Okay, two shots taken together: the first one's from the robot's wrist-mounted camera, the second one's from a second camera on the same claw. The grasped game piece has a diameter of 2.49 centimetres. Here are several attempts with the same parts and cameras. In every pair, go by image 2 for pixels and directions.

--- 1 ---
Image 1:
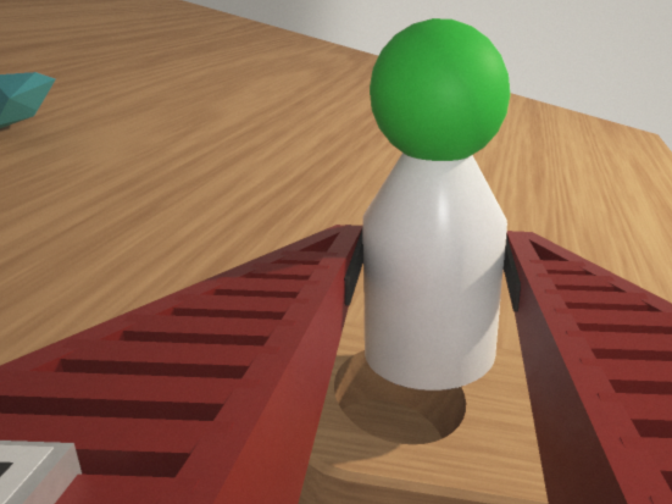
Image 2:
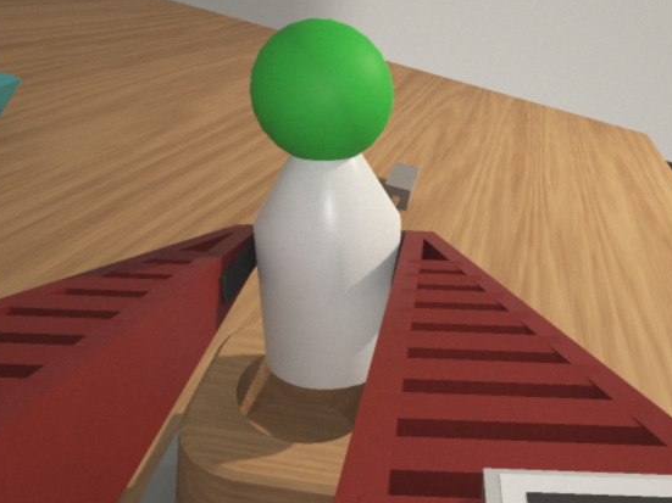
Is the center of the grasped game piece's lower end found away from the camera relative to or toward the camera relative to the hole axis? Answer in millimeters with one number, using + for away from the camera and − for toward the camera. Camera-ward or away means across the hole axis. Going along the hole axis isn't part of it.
+1.2
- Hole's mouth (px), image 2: (307, 390)
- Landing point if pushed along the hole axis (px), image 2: (326, 388)

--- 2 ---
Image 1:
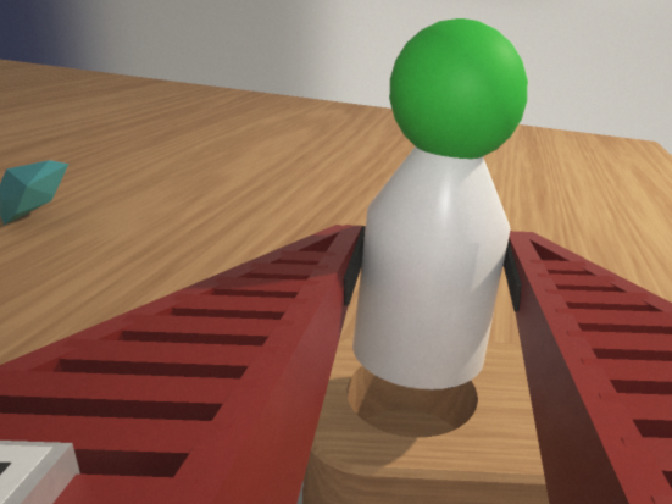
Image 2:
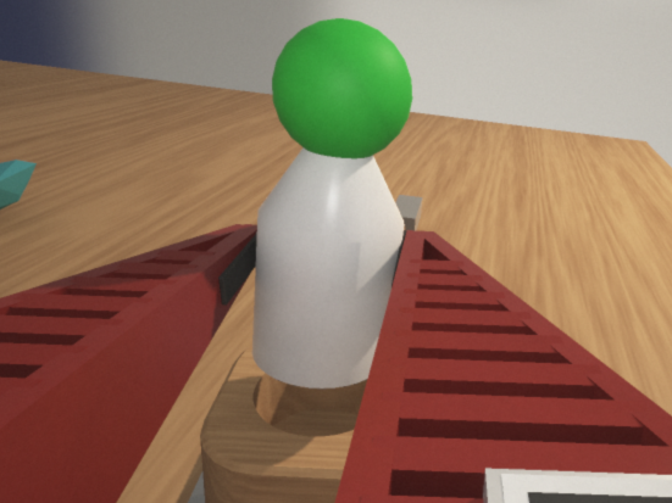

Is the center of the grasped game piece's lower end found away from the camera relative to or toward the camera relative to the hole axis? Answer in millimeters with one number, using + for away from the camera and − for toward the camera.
-2.9
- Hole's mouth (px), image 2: (322, 390)
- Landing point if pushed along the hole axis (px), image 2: (319, 399)

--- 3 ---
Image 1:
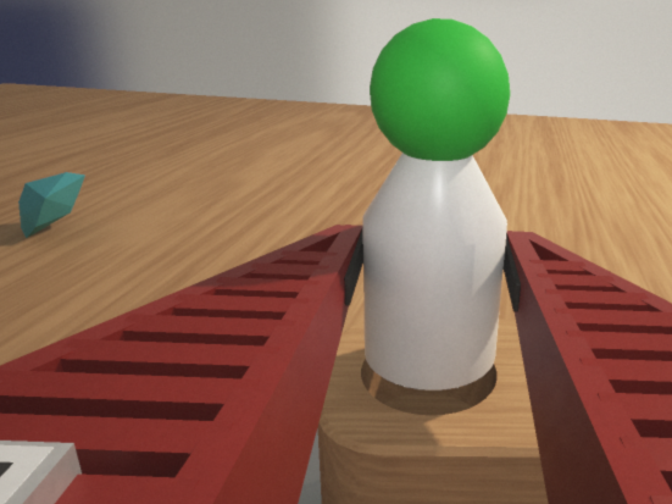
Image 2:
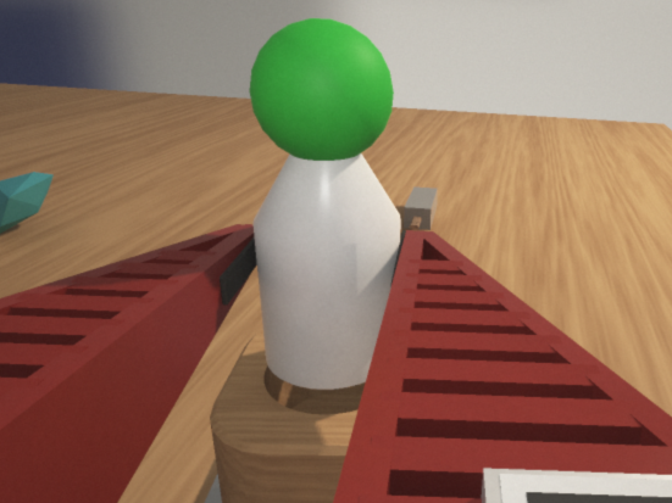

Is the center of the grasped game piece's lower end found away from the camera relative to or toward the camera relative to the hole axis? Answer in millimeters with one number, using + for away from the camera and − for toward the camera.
0.0
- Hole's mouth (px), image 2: (334, 369)
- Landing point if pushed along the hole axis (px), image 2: (334, 369)
